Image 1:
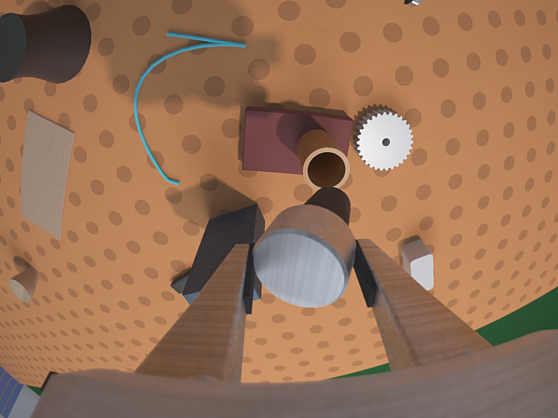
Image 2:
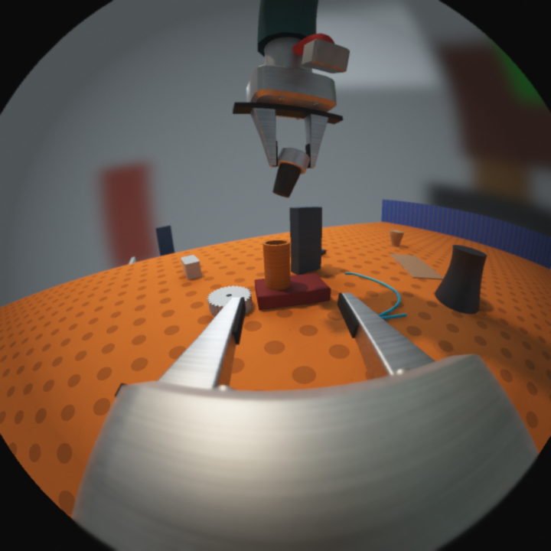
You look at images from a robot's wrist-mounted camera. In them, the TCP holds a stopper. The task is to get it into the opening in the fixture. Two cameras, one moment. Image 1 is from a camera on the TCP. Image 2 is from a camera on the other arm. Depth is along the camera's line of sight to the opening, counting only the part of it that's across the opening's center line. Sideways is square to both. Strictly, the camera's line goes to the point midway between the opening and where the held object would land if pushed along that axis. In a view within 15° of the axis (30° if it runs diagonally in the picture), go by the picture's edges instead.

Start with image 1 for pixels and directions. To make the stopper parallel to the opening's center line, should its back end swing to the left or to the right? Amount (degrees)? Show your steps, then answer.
Leading end at [331, 204]
30 mm back along its center line: [311, 245]
If it were straight, that would be at [346, 246]
The difference has a component of 32.4 px to the left
At about 3.02 px/mm, that's 32.4 / 3.02 = 10.7 mm
Its back end leans asin(10.7 / 30) = 21° that way, so its leading end points to the right
Answer: right, 21 deg
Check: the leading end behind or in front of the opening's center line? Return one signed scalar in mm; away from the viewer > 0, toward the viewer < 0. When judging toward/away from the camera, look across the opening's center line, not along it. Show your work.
Image 1: leading end at [331, 204], opening at [326, 170]
Image 2: leading end at [280, 194], opening at [276, 242]
Let g be the gap along the axis, d the offset away from image 1's camera, and s the offset to the right in image 1
s ≈ -4.3 mm
In image 1 it looks 13.7 mm out along the axis: 0.39 g + 0.92 d + 0.03 s = 13.7
In image 2 it looks 45.7 mm out along the axis: 0.98 g + 0.16 d - 0.13 s = 45.7
Solving: g = 46.9 mm, d = -4.8 mm
Answer: -4.8
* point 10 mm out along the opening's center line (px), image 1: [329, 177]
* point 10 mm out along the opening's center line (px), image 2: [275, 232]
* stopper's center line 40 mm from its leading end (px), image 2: [294, 158]
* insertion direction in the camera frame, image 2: [0.04, 0.93, 0.36]
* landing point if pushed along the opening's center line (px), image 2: [282, 242]
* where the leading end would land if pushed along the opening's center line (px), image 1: [316, 166]
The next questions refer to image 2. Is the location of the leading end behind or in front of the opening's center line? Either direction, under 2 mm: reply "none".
none
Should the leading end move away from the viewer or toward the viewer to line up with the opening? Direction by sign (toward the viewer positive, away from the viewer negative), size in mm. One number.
-0.7
